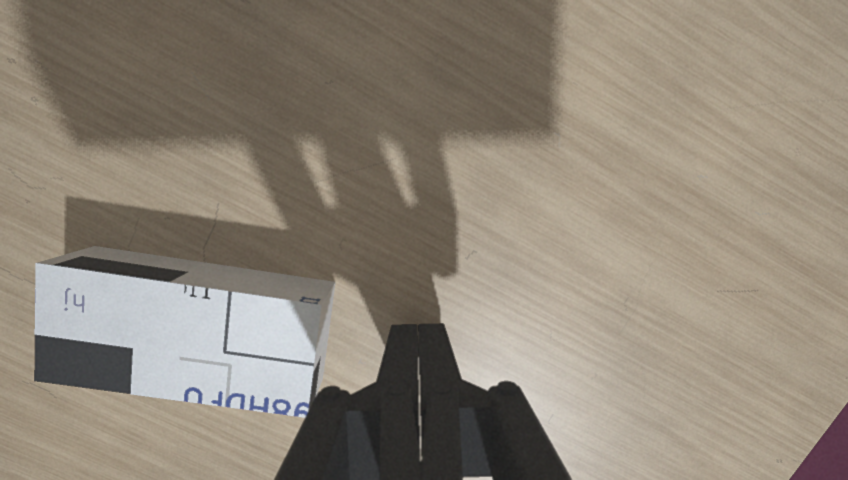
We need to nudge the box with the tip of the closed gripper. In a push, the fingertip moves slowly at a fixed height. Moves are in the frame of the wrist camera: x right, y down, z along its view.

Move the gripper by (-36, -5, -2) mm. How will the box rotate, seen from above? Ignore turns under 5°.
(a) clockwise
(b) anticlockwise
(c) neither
c

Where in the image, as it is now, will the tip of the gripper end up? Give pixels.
(309, 333)

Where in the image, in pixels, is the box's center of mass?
(195, 328)

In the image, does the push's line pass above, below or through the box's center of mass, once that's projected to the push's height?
Through it

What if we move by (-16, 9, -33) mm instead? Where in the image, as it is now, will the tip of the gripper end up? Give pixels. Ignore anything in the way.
(357, 411)

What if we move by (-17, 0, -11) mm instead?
(362, 356)

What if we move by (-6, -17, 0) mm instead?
(401, 296)

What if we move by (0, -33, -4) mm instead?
(418, 250)
